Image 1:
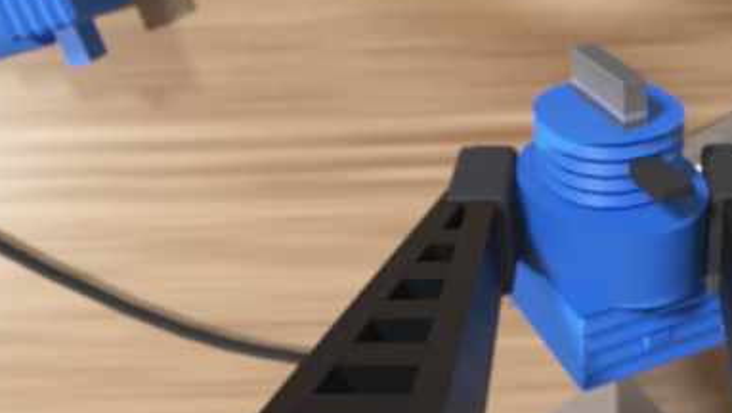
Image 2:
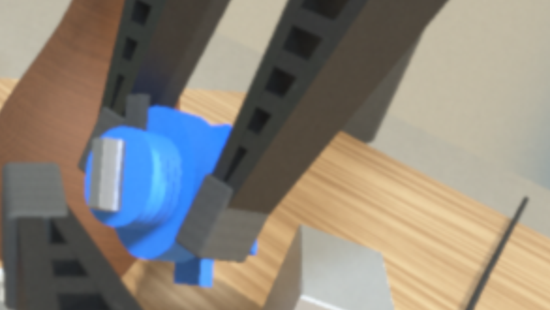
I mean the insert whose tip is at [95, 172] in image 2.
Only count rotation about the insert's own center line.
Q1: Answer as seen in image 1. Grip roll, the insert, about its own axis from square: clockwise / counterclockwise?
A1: Counterclockwise
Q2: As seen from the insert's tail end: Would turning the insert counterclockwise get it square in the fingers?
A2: Yes
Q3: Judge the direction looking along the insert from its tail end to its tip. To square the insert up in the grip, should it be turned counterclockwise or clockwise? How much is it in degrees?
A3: 28 degrees counterclockwise
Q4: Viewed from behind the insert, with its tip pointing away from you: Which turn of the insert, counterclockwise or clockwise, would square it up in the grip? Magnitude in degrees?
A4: 28 degrees counterclockwise
